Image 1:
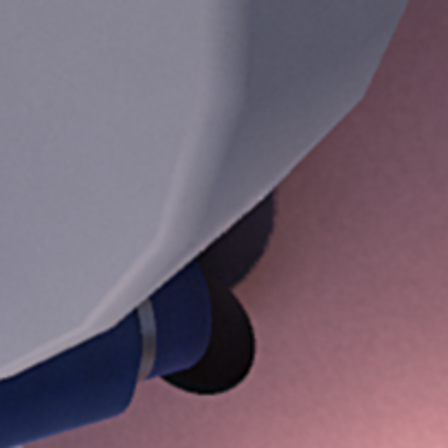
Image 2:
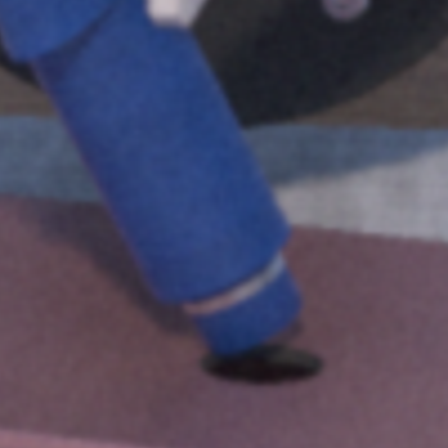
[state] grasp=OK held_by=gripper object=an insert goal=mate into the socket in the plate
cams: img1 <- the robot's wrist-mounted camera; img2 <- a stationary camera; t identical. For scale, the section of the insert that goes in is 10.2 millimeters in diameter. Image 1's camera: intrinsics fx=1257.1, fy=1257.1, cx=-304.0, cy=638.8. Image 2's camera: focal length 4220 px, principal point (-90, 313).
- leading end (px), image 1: (176, 302)
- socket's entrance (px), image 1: (188, 332)
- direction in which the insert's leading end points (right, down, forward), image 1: [0.95, -0.30, 0.06]
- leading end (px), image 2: (255, 325)
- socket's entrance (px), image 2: (261, 364)
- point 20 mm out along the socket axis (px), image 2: (265, 155)
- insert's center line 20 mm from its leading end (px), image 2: (159, 142)
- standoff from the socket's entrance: 2.4 mm
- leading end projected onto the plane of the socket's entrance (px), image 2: (255, 349)
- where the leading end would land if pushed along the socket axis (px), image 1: (194, 287)
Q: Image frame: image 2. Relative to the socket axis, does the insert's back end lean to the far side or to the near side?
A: near side
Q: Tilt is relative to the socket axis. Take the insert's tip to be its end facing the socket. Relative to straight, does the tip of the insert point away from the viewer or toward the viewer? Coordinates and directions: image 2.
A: away
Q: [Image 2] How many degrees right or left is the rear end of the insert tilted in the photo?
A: 27° left.
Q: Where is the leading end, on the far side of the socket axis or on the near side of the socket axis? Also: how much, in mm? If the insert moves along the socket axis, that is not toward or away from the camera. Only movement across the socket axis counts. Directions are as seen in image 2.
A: far side, 4.2 mm
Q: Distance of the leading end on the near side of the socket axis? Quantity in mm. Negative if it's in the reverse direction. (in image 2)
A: -4.2
